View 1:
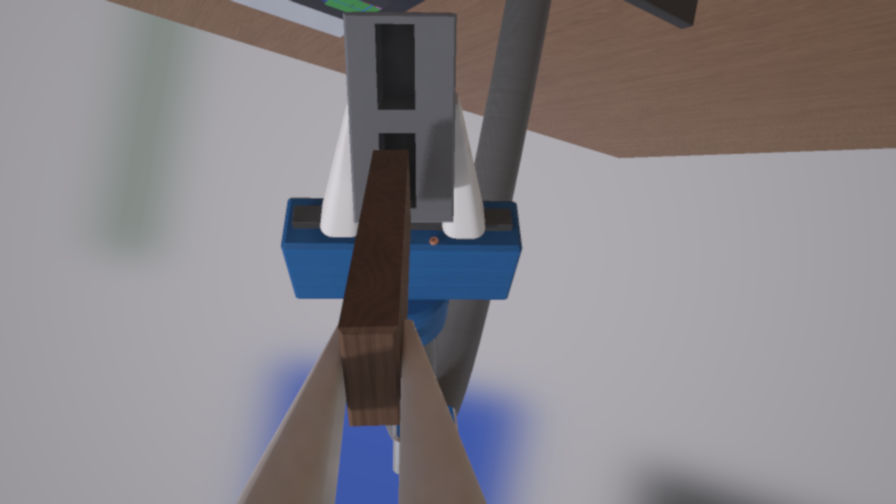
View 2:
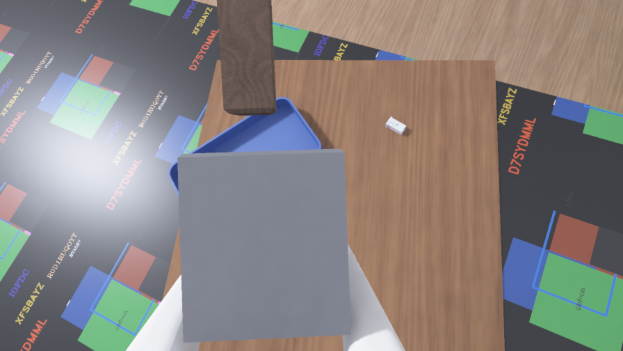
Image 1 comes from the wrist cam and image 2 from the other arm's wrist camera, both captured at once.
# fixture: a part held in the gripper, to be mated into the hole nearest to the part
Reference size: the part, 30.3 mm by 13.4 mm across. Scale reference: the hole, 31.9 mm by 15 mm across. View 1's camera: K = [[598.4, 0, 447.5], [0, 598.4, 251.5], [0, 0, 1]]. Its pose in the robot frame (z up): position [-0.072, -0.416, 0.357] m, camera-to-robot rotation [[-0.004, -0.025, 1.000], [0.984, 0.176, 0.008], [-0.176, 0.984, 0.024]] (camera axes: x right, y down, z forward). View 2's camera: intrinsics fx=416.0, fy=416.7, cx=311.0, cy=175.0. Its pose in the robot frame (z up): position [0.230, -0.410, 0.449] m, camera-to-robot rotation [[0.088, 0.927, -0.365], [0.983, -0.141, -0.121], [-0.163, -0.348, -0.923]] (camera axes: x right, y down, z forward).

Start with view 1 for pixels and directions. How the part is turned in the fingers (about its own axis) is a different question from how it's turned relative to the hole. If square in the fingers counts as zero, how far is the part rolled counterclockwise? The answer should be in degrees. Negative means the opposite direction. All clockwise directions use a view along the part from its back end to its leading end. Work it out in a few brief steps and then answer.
Across its leading end, its midline runs from x=378, y=185 to x=406, y=185
Square in the fingers, that would run from x=378, y=185 to x=406, y=185
So it's rolled about 0°
=> 0
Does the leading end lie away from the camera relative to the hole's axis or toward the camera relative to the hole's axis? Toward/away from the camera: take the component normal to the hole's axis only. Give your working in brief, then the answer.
View 1: leading end at x=392, y=185, hole at x=397, y=171
View 2: leading end at x=253, y=114, hole at x=260, y=156
Let g be the gap along the axis, d the offset away from view 1's camera, and s the offset to the right in view 1
s ≈ -1.3 mm
In view 1 it looks 5.6 mm out along the axis: 0.26 g + 0.97 d + 0.01 s = 5.6
In view 2 it looks 12.9 mm out along the axis: 1.0 g + 0.06 d + 0.01 s = 12.9
Solving: g = 12.8 mm, d = 2.4 mm
=> Away
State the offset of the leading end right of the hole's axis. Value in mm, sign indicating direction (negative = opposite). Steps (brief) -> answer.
Leading end at x=392, y=185, hole at x=397, y=171
Gap along the axis ≈ 12.8 mm
Pushed straight in, it lands at x=393, y=176
Its miss has a component of 3.1 px left
Scale that way ≈ 2.44 px/mm
Offset = 3.1 / 2.44 = 1.3 mm
=> -1.3
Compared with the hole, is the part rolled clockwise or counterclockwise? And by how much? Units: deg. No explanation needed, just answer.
Counterclockwise, 1°
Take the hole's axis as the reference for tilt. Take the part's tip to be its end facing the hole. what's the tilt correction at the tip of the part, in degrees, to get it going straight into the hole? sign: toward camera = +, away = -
-8°
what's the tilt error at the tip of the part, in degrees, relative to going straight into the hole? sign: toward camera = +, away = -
+8°
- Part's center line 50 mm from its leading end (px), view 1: x=386, y=248
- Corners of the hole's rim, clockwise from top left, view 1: x=378, y=132, x=415, y=133, x=416, y=208, x=380, y=208
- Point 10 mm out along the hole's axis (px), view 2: x=259, y=124
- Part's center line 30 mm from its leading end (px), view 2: x=248, y=11
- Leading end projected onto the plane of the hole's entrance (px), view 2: x=254, y=156
